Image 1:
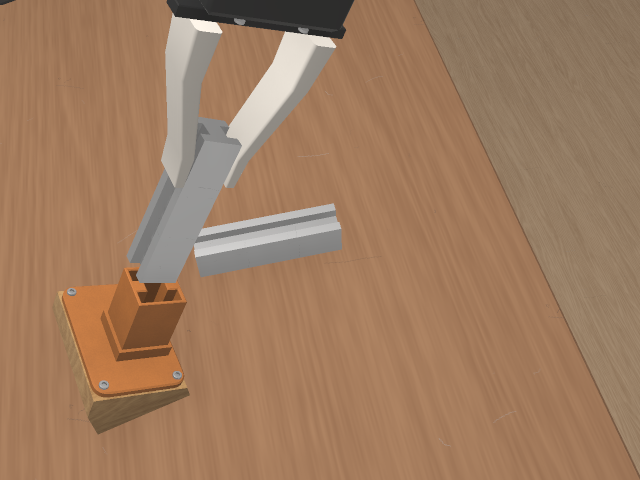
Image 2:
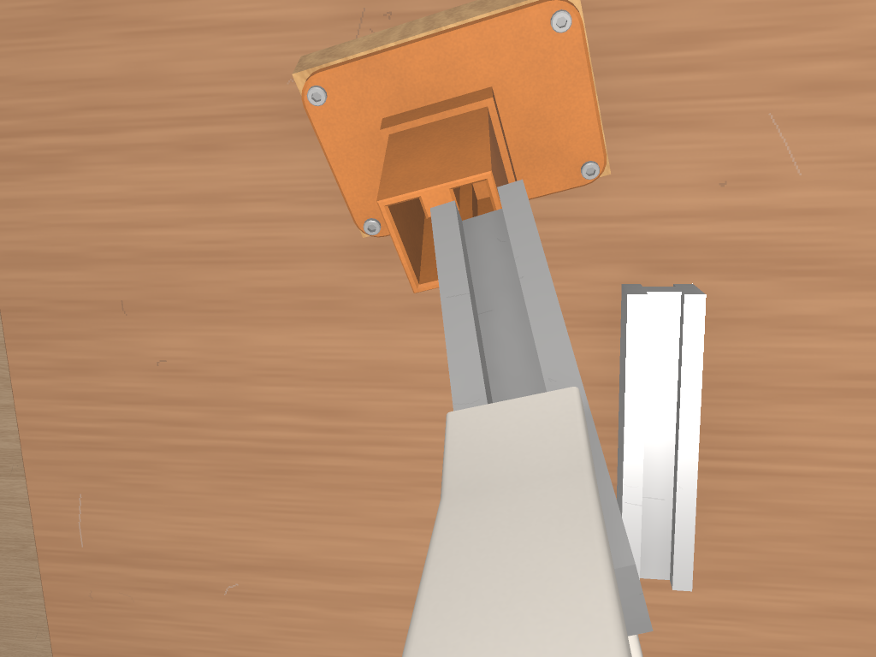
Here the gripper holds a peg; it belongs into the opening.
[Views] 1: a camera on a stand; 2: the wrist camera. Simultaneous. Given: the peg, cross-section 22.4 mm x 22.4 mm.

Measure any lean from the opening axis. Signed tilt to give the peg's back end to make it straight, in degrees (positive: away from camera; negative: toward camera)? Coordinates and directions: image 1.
-7°
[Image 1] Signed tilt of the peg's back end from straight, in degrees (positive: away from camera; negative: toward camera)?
+7°
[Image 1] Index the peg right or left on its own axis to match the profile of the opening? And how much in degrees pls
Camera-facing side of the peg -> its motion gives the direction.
left, 1 degree
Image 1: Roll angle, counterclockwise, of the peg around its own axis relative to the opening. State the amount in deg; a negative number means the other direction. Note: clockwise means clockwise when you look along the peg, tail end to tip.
+1
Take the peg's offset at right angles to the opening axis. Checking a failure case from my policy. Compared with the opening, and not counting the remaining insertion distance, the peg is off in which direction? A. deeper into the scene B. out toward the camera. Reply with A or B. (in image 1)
A
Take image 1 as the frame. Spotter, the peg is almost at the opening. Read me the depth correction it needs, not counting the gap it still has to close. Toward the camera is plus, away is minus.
+8 mm
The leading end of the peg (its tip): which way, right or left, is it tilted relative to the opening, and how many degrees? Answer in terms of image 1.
Left, 2°
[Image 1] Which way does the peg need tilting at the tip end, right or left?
Right
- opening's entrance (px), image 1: [155, 284]
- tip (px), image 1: [150, 269]
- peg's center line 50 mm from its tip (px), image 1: [182, 200]
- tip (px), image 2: [488, 230]
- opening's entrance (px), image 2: [450, 236]
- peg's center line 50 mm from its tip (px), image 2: [520, 383]
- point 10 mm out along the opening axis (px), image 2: [449, 259]
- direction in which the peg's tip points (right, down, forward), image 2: [-0.07, -0.69, 0.72]
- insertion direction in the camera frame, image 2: [0.03, -0.63, 0.77]
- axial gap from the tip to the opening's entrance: 2 mm
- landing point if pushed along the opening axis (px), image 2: [488, 226]
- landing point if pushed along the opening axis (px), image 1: [149, 271]
